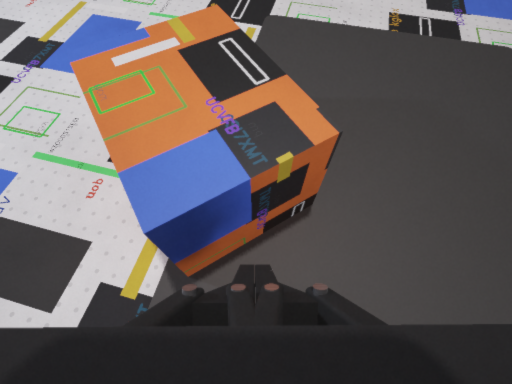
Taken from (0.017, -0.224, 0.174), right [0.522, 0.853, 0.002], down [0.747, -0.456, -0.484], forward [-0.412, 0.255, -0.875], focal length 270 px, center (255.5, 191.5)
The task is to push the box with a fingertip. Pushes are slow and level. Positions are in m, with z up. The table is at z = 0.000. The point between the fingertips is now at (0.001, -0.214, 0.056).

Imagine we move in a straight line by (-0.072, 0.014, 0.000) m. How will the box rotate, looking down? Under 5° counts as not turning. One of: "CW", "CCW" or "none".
none

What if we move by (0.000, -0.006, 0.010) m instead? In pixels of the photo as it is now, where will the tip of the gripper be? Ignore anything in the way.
(242, 294)

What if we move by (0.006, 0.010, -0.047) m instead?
(274, 304)

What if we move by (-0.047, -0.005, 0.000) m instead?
(194, 209)

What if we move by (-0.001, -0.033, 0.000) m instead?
(180, 335)

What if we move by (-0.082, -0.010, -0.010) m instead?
(162, 172)

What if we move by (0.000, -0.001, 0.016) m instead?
(253, 284)
